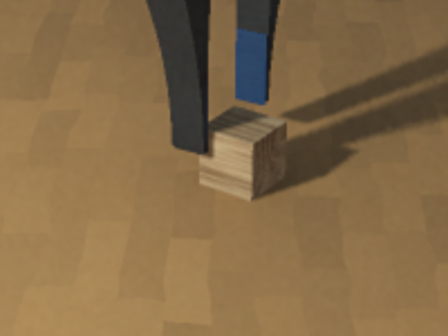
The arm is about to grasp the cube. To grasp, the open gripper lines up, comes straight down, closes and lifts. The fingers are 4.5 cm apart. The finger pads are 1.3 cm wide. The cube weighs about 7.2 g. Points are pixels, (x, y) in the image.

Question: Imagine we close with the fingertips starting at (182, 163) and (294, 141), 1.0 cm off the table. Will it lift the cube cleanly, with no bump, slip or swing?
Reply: Yes.
